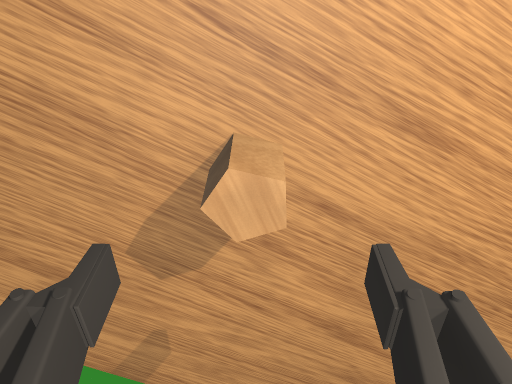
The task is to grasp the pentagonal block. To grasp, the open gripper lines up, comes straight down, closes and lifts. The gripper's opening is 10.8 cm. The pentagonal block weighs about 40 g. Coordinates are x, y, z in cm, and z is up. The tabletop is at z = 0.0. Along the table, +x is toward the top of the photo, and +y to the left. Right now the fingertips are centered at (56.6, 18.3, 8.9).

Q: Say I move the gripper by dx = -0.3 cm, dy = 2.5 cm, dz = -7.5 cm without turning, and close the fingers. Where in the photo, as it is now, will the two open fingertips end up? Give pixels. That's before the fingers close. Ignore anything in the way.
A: (115, 179) and (295, 178)

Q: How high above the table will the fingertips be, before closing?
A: 1.4 cm

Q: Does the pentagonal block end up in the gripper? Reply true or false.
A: true

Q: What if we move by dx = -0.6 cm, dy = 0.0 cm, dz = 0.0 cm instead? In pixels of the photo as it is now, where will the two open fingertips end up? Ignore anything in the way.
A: (118, 273) and (365, 273)
